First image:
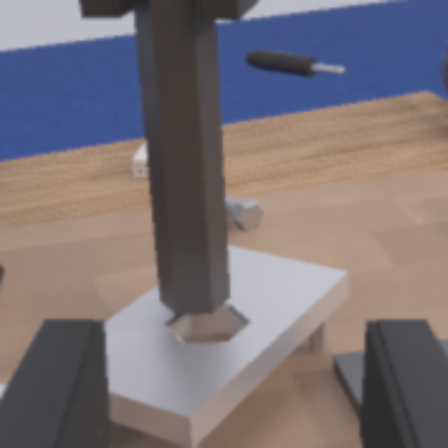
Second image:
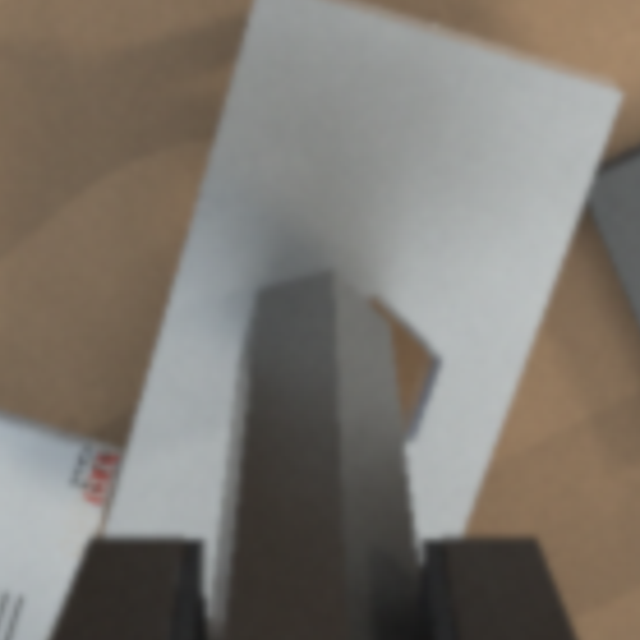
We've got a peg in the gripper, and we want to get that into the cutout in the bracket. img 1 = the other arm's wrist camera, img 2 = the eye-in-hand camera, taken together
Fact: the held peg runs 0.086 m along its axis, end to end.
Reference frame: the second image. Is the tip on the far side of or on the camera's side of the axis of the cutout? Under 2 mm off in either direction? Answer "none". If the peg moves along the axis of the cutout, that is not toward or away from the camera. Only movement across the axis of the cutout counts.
Camera's side

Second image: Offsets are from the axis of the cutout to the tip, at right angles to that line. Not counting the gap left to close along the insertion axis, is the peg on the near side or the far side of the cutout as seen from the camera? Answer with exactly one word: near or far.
near

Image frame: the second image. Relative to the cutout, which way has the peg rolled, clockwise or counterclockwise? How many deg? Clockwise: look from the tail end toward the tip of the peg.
2° counterclockwise
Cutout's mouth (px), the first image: [207, 323]
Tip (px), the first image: [195, 299]
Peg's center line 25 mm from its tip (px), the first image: [188, 200]
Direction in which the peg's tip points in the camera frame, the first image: [0.04, 0.89, 0.46]
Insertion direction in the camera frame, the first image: [0.04, 0.89, 0.46]
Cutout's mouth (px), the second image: [352, 378]
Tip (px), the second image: [313, 342]
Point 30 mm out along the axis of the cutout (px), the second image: [359, 485]
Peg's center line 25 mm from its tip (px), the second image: [313, 426]
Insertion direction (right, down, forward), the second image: [0.00, -0.38, 0.93]
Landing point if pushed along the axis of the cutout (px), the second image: [313, 333]
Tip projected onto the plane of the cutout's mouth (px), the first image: [196, 310]

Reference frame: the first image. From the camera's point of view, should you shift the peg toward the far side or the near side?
The near side

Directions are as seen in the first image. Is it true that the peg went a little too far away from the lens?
Yes
